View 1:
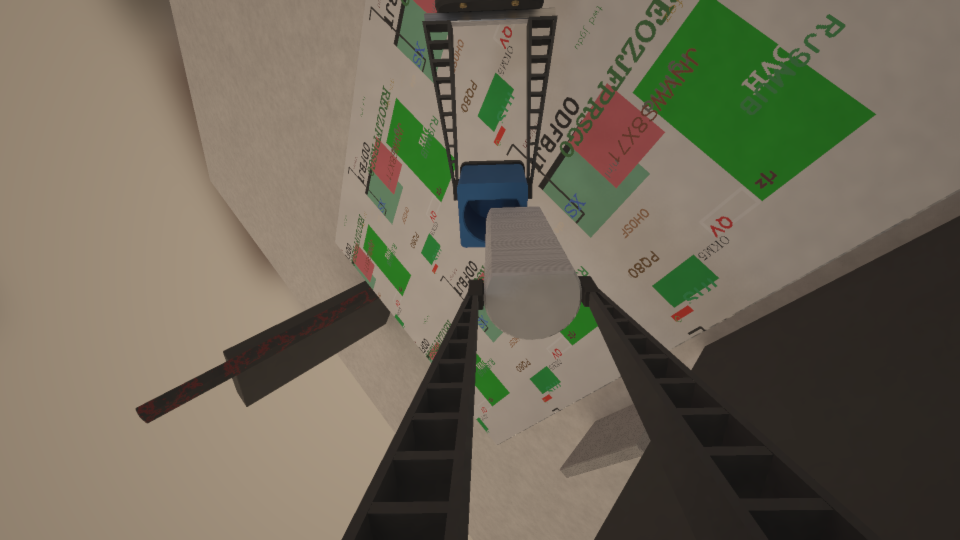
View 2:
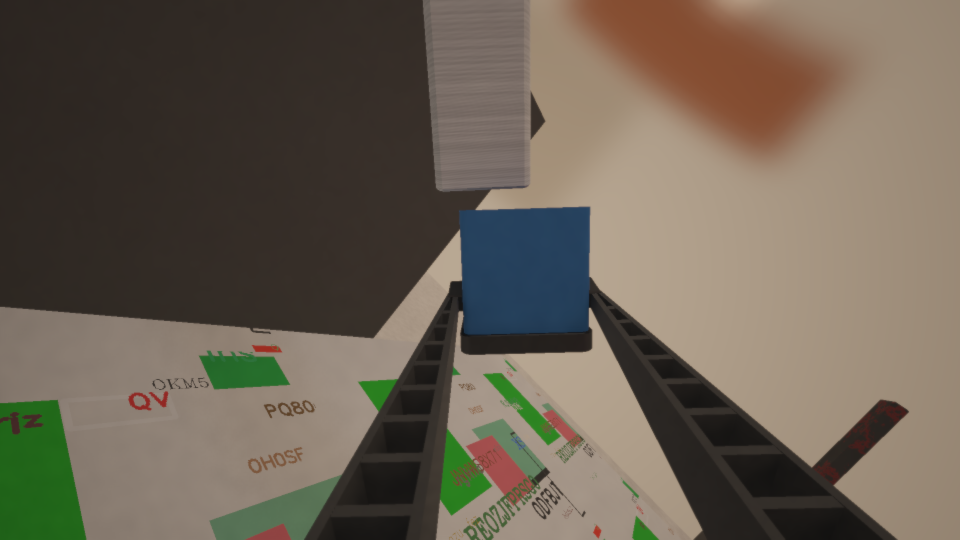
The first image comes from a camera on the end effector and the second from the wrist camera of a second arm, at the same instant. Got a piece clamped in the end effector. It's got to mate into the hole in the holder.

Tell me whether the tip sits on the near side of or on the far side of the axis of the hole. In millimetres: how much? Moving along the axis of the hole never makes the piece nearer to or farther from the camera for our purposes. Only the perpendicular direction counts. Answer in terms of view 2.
Far side, 1 mm
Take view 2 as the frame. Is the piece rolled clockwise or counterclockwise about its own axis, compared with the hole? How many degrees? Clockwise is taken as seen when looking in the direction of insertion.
Counterclockwise, 0.8°
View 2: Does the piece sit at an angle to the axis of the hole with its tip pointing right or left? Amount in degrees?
0.0°
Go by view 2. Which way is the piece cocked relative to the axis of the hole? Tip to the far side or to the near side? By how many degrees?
Far side, 8.2°
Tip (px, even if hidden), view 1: (515, 223)
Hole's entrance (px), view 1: (492, 216)
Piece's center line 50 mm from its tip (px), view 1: (520, 245)
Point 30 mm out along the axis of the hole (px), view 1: (493, 234)
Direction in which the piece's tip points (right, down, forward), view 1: [0.02, -0.37, 0.93]
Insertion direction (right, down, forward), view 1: [0.03, -0.50, 0.87]
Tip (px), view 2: (483, 187)
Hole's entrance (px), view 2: (519, 208)
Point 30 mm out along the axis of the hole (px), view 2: (518, 136)
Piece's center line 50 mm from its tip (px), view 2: (478, 58)
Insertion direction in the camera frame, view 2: [0.03, 0.99, 0.15]
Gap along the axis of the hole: 9 mm
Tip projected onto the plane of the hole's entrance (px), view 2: (483, 209)
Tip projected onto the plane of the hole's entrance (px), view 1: (514, 218)
